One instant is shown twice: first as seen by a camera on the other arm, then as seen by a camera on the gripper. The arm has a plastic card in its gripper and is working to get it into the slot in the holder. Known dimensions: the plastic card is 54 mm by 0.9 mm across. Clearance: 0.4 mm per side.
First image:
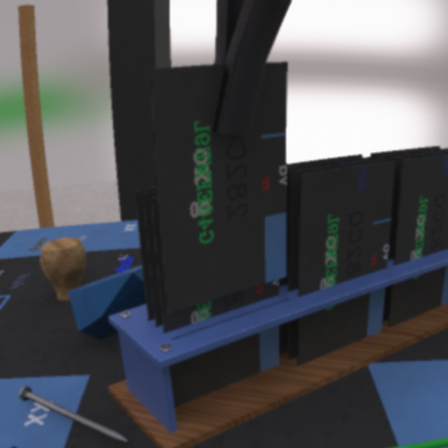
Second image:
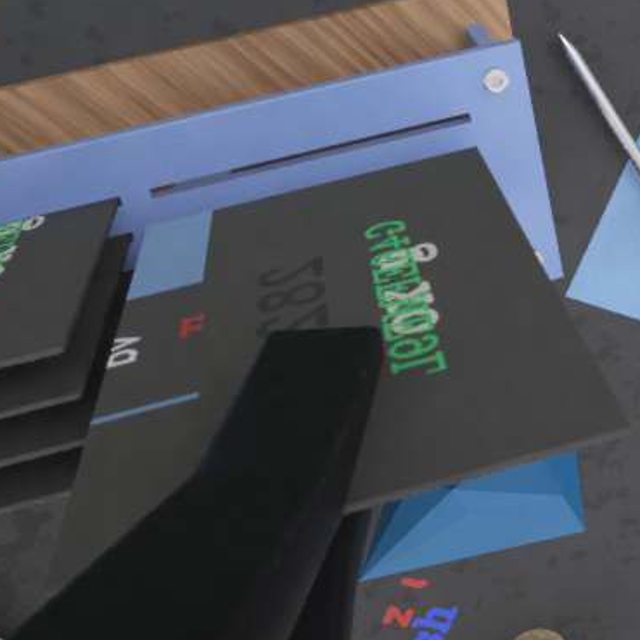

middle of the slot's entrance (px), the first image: (233,317)
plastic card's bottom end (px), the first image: (230,293)
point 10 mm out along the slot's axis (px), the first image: (232,294)
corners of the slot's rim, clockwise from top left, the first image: (171,338), (286,298), (289,300), (174,339)
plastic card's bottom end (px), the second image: (315,187)
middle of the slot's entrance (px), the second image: (313,155)
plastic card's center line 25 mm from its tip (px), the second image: (321,247)
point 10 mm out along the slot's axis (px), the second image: (315,174)
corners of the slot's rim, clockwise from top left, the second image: (152,188), (466,113), (468,122), (155,197)
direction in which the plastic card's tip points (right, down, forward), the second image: [-0.19, -0.34, 0.92]
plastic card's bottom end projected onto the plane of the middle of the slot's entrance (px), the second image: (313,169)
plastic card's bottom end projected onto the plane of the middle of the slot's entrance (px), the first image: (231,315)
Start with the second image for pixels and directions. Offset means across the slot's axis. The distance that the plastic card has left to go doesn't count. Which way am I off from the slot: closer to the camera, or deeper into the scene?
Deeper into the scene.
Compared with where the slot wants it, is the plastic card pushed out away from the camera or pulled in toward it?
Pushed out
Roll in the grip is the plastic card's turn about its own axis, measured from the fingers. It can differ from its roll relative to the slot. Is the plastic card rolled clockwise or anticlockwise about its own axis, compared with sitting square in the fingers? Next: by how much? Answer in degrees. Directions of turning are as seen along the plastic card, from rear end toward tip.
6° anticlockwise
